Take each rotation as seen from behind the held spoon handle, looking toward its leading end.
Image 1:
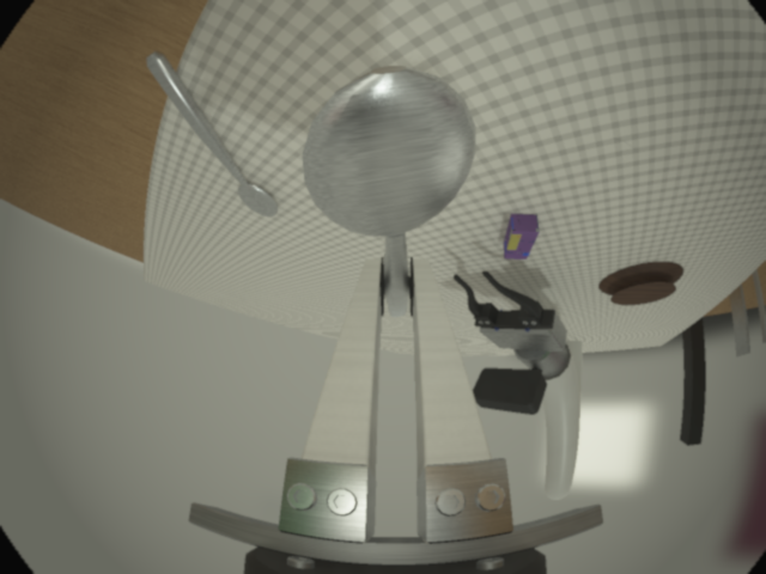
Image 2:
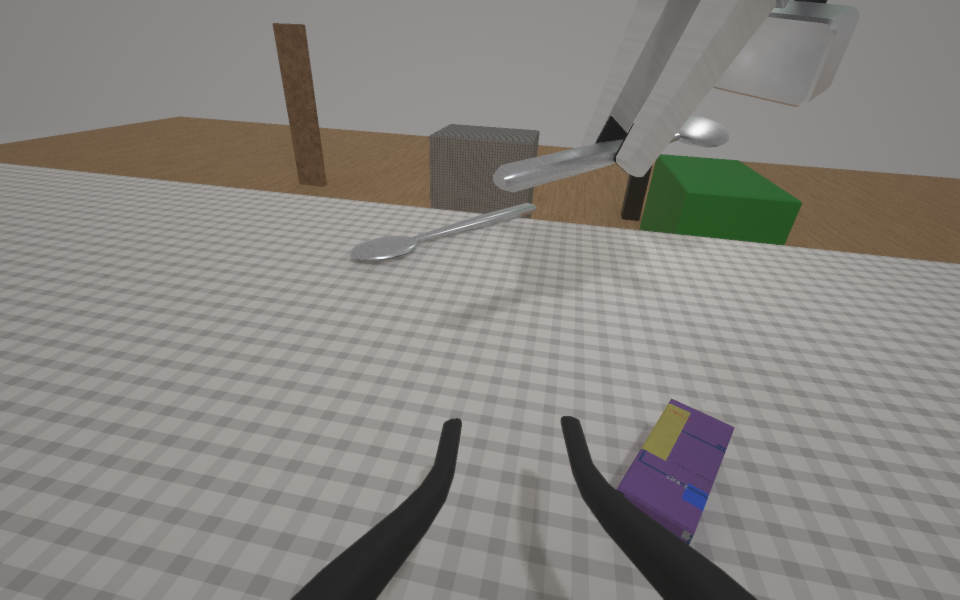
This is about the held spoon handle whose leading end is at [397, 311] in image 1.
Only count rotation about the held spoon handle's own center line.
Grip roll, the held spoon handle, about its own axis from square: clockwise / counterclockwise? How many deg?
counterclockwise, 13 degrees
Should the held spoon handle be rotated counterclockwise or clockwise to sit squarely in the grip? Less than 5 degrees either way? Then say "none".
clockwise
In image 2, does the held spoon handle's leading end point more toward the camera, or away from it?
toward
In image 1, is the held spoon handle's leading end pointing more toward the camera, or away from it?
away
